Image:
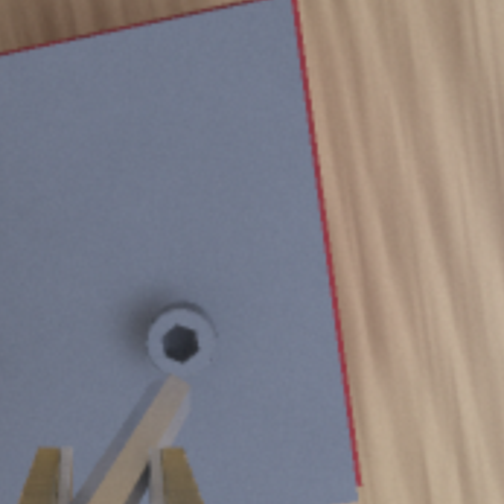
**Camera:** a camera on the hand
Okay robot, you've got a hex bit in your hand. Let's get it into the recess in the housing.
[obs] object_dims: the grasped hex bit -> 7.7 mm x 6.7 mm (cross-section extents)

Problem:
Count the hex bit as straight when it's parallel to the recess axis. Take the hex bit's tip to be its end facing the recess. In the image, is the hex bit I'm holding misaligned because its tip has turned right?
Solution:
Yes
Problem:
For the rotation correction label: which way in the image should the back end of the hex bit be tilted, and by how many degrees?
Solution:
Right, 9°
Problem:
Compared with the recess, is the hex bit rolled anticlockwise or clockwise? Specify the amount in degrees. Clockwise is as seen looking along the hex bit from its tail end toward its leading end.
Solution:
11° clockwise
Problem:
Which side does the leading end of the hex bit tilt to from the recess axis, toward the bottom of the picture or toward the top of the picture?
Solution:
Up
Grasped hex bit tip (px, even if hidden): [171, 394]
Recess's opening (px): [180, 343]
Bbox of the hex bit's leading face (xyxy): [154, 376, 189, 412]
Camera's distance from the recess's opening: 23.3 cm
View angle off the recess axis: 11°
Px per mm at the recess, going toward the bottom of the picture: 5.0
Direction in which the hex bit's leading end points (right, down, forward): [0.25, -0.42, 0.87]
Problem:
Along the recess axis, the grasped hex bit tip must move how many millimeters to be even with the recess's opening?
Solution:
Hard to tell from nearly end-on: about 30 to 54 mm. A side view would settle it.
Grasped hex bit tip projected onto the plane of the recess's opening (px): [184, 344]
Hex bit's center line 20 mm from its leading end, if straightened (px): [163, 426]
